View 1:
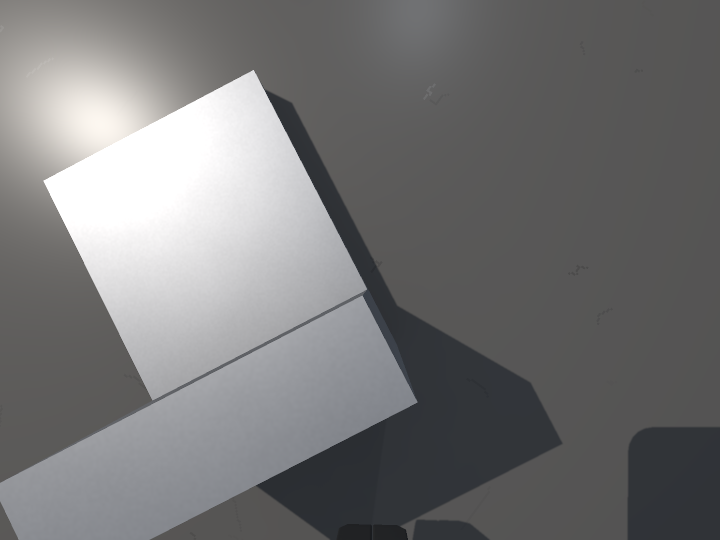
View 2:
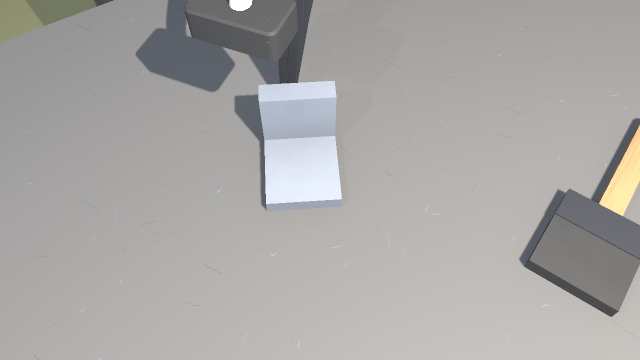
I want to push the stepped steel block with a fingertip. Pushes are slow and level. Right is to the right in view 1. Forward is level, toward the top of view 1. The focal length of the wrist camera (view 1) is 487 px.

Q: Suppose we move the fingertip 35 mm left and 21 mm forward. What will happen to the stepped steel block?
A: It slides, and turns clockwise by about 15° (seen from above).

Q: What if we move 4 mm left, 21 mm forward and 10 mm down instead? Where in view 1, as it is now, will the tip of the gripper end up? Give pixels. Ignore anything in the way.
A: [356, 418]

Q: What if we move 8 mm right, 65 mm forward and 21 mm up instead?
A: [418, 202]
